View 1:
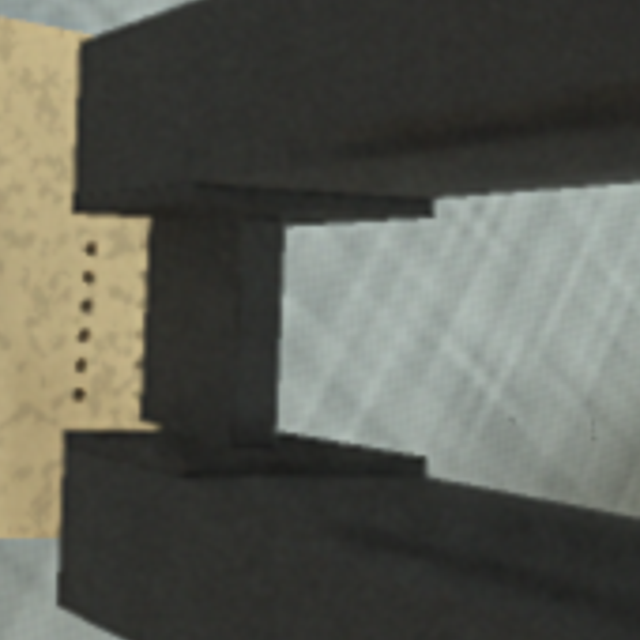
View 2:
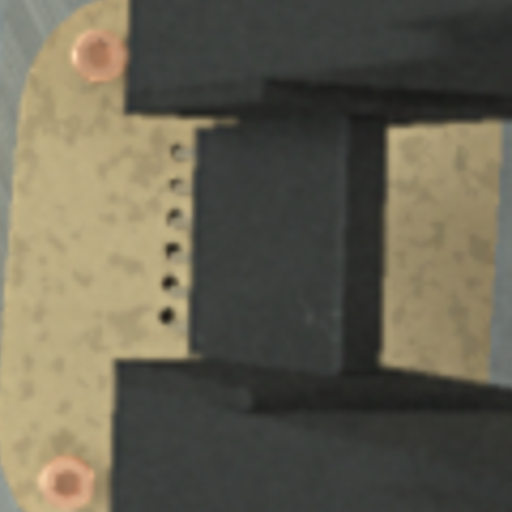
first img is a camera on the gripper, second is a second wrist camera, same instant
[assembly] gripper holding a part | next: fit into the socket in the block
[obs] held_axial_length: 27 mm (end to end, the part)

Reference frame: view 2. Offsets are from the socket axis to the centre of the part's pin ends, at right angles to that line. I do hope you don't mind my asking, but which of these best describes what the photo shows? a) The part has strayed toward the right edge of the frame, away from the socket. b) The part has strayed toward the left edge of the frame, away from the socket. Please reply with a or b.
b
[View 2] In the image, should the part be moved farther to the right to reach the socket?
Yes
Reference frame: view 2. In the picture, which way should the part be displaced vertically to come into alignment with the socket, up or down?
Up
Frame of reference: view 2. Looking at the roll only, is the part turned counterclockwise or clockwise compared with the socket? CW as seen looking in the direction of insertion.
Counterclockwise
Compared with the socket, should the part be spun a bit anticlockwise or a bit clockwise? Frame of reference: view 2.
clockwise
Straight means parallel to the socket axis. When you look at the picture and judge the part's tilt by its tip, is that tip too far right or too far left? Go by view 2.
The tip is too far left.
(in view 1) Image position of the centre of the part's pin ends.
(141, 319)
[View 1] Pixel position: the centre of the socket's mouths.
(85, 321)
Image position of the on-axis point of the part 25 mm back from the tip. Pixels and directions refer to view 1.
(251, 331)
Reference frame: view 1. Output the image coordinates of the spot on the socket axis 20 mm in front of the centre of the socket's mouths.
(234, 337)
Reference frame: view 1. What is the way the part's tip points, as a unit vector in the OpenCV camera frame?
[-0.32, 0.02, 0.95]
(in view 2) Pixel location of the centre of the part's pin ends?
(176, 240)
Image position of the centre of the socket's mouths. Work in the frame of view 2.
(174, 234)
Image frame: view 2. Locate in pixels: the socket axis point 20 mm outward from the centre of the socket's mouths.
(207, 228)
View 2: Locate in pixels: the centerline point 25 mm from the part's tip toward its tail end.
(351, 244)
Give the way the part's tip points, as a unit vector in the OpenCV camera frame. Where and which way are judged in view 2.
[-0.46, 0.04, 0.89]
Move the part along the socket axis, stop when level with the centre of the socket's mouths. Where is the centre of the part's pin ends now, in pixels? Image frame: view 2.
(166, 241)
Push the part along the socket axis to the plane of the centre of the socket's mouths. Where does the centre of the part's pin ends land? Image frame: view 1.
(91, 314)
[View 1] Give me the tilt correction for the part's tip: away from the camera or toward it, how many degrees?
Toward the camera, 20°
